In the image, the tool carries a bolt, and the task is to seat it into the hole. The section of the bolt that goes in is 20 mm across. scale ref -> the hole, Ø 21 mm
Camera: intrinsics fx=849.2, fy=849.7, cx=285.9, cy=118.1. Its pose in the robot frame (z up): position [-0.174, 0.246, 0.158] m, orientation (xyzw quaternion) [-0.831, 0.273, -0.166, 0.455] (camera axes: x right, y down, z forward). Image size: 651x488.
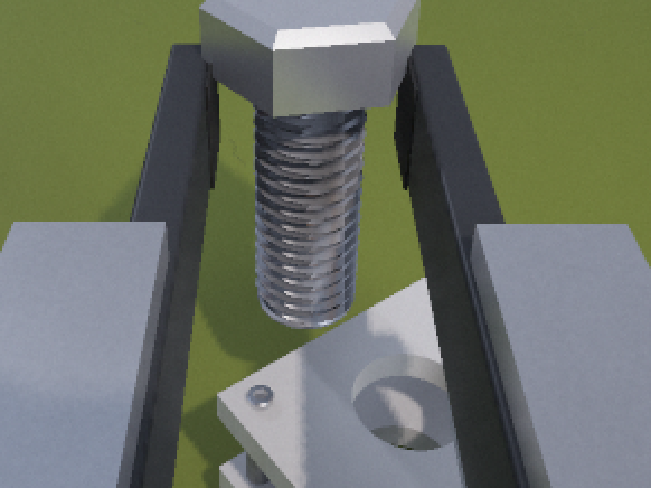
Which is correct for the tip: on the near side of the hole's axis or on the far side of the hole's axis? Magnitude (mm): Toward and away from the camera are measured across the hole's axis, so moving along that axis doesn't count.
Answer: far side, 21.3 mm
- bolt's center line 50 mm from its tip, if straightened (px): x=317, y=75
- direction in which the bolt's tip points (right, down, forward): [0.00, 0.84, 0.54]
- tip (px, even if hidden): x=305, y=294
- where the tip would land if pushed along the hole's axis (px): x=305, y=300

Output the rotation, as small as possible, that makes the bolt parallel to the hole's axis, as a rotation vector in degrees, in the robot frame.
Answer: [0, 2, 0]
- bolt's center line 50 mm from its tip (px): x=310, y=78

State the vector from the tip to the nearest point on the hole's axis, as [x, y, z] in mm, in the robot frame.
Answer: [0.0, -30.3, 0.0]

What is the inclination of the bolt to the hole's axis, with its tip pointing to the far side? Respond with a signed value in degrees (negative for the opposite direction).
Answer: +1
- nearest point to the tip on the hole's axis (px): x=412, y=394
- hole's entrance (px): x=411, y=399

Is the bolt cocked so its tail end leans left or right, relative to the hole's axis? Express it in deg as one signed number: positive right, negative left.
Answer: -1

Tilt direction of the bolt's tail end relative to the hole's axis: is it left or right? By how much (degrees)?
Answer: left, 1°

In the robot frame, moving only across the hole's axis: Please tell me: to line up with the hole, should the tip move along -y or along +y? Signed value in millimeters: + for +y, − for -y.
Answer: -30.3

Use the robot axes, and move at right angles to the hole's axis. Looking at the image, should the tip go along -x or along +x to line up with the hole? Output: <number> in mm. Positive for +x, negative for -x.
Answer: 0.0
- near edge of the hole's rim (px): x=410, y=449
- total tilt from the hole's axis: 2°
